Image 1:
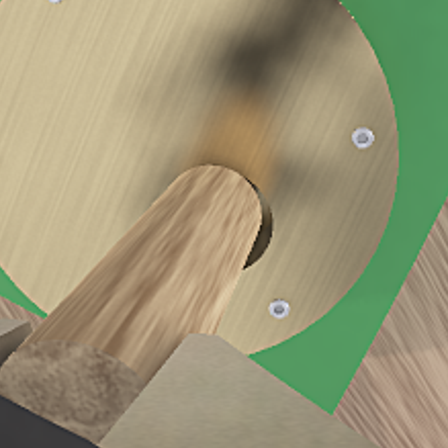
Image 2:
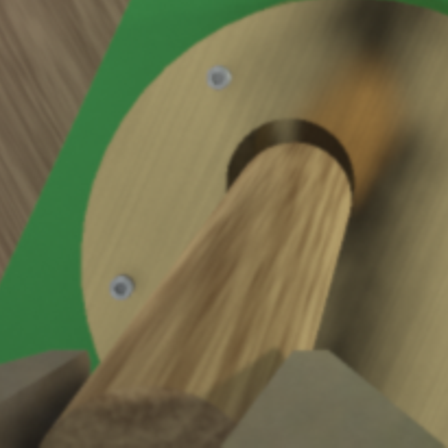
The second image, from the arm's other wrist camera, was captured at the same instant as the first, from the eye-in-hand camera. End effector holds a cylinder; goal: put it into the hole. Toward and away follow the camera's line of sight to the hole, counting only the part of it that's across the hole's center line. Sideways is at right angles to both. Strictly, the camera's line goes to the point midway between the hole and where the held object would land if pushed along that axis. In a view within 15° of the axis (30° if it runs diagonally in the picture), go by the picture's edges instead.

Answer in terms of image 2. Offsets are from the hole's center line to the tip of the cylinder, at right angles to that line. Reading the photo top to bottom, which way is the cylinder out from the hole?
Toward the bottom
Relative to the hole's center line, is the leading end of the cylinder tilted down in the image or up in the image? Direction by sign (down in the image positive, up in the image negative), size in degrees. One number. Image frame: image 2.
0
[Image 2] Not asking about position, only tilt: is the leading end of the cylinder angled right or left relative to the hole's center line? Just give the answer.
Left
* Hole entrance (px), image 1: (217, 223)
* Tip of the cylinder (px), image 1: (212, 212)
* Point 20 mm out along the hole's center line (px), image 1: (204, 252)
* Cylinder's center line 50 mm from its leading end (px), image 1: (156, 299)
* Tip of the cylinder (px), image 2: (293, 199)
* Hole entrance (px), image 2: (290, 182)
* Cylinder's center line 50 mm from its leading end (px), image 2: (236, 315)
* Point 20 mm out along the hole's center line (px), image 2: (267, 217)
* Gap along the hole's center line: 1.4 mm
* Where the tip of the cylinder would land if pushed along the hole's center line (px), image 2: (294, 197)
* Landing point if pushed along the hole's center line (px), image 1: (213, 210)
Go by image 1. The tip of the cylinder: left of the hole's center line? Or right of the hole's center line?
Left
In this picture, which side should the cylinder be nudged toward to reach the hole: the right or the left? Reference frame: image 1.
It should be nudged toward the right.
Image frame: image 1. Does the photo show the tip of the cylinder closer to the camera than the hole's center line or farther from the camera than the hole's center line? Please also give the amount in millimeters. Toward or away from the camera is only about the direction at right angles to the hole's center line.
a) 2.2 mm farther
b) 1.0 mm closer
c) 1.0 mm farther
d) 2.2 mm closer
d
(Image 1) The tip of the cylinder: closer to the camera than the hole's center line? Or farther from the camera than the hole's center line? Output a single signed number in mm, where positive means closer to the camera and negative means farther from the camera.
+2.2
